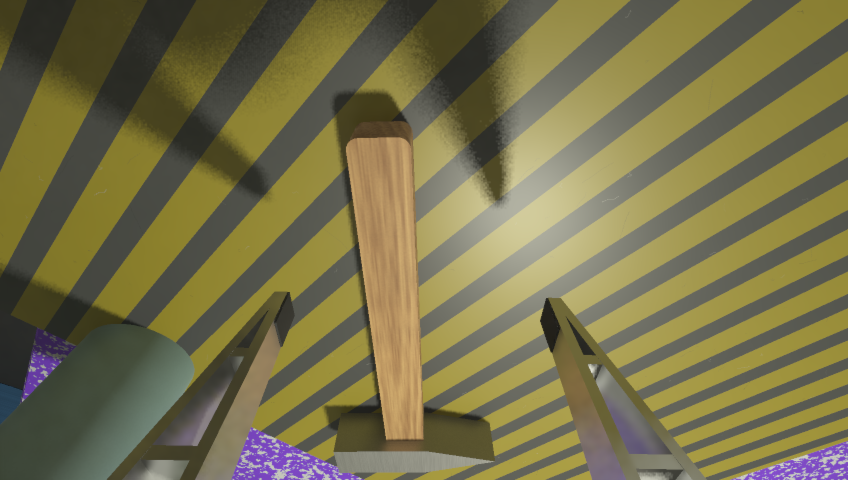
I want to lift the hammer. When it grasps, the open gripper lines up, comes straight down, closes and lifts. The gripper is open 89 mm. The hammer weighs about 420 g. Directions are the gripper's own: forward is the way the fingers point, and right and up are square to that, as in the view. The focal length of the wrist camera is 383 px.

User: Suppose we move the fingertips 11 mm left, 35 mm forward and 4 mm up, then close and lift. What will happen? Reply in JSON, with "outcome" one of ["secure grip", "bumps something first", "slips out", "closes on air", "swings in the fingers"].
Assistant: {"outcome": "swings in the fingers"}
